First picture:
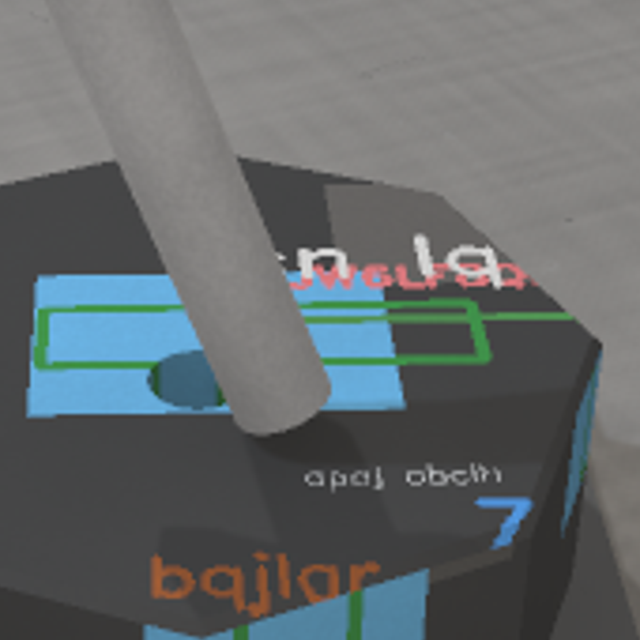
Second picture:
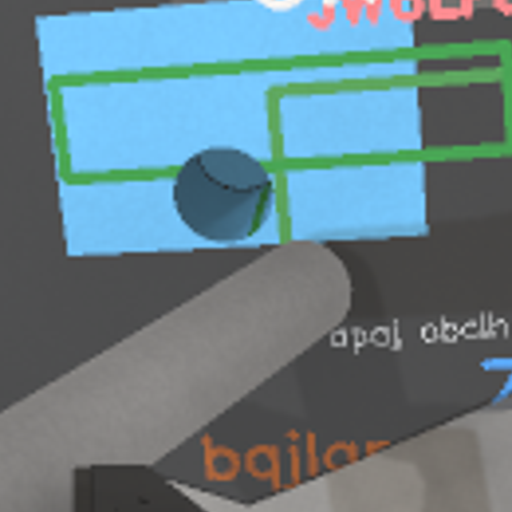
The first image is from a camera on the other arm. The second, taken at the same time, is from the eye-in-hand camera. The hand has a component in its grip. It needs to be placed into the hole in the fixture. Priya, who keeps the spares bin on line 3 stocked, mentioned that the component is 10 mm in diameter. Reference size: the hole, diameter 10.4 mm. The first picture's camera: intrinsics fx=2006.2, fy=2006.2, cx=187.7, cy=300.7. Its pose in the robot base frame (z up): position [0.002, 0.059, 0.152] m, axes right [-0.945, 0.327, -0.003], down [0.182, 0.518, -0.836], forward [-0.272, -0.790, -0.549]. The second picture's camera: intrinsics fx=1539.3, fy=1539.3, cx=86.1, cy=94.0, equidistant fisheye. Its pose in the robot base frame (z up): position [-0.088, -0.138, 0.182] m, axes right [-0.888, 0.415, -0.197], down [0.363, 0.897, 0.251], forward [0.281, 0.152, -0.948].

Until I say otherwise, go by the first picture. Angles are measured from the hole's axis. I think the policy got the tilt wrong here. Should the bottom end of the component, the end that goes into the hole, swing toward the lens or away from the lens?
away

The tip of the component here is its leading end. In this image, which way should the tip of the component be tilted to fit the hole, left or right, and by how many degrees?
Left, 21 degrees

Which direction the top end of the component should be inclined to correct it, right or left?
It should be inclined to the right.

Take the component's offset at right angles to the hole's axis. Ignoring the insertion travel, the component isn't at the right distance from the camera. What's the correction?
Move it farther from the camera.

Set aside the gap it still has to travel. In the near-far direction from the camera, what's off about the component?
It's too near the camera.

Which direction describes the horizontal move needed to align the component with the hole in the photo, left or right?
Left
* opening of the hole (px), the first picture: [197, 379]
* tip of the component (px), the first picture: [283, 402]
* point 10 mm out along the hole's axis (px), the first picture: [197, 297]
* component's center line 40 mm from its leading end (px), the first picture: [126, 44]
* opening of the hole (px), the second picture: [223, 195]
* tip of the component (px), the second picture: [306, 287]
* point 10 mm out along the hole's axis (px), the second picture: [211, 227]
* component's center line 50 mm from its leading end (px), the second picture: [21, 477]
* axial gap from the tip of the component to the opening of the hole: 4 mm
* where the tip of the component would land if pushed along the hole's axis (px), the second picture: [308, 274]
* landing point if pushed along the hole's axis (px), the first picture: [282, 432]
